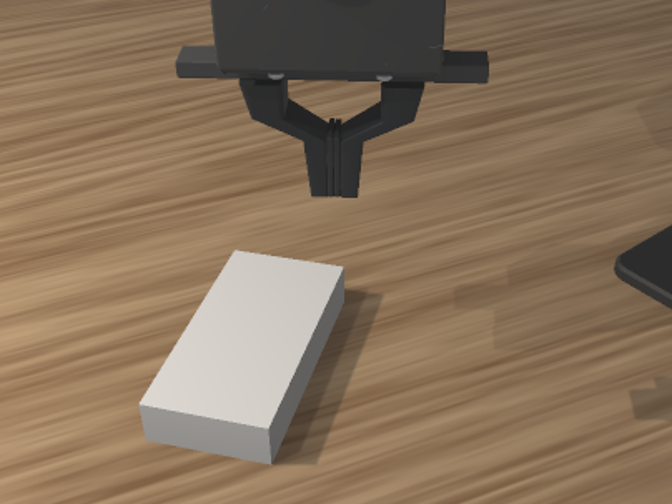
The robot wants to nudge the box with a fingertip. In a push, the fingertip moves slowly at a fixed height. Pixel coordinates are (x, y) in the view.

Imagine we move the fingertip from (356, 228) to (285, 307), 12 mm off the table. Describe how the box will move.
It slides along with almost no turn.
